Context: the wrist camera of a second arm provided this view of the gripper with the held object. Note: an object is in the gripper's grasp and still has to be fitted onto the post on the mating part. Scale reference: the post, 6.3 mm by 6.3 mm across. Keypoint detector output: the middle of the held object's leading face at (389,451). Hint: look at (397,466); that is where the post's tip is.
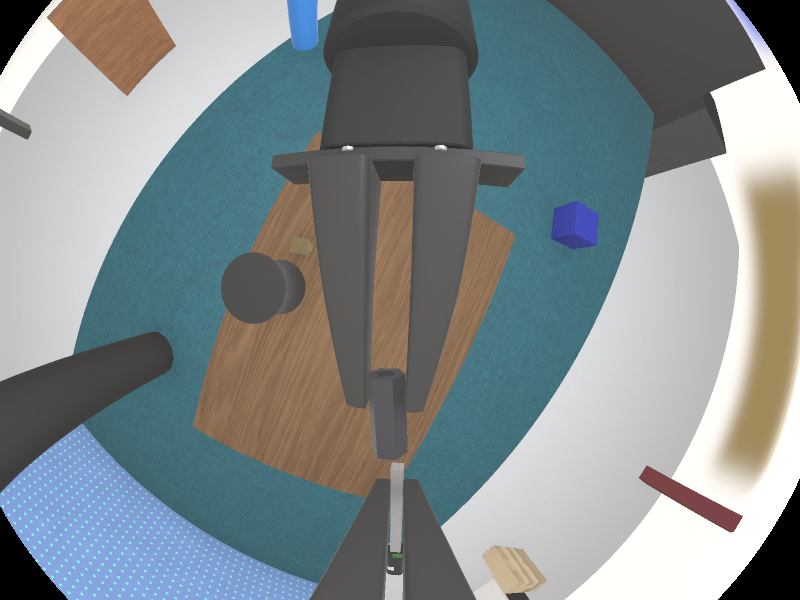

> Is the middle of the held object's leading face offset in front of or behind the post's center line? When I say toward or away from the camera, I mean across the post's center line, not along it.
In front
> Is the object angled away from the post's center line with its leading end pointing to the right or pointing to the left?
Right
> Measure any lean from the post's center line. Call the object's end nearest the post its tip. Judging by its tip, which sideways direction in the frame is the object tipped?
Right
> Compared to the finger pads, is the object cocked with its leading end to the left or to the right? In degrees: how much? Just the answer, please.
Right, 4.6°
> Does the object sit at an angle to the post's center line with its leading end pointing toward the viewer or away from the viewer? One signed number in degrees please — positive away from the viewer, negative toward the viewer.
-0.4
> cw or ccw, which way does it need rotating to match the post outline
cw
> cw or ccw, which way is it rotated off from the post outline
ccw
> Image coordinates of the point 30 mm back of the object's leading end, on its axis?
(386,391)
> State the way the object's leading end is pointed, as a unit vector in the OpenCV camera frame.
[0.04, 1.00, 0.04]
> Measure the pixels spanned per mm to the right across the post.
2.0
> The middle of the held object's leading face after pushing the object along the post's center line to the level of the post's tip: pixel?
(389,477)
